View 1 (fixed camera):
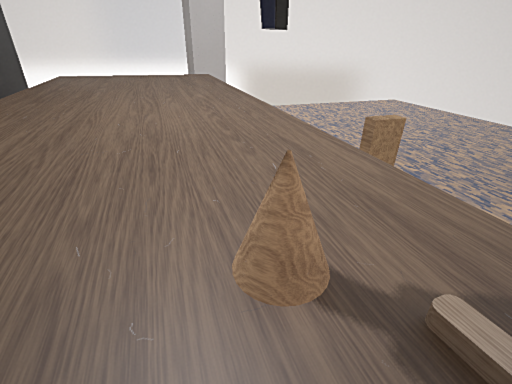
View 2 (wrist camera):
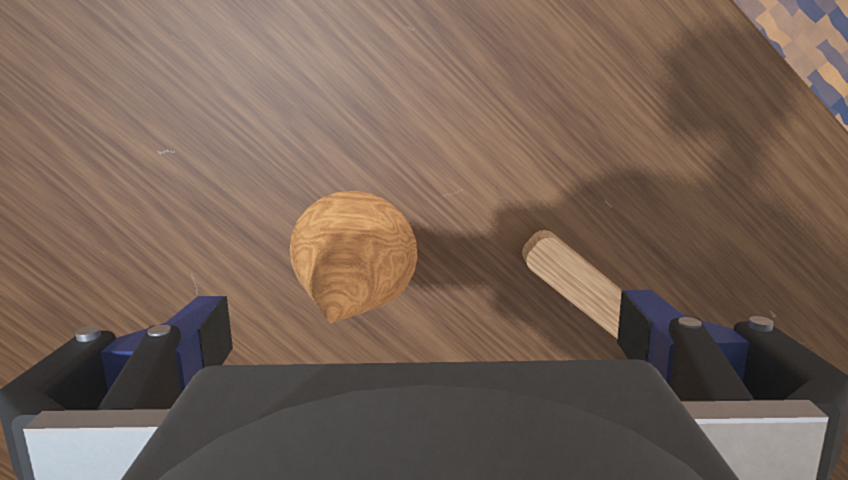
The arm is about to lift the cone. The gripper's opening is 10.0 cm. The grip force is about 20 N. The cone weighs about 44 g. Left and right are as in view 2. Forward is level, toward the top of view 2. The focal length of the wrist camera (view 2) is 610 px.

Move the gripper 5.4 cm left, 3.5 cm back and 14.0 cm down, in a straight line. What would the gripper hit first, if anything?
The cone
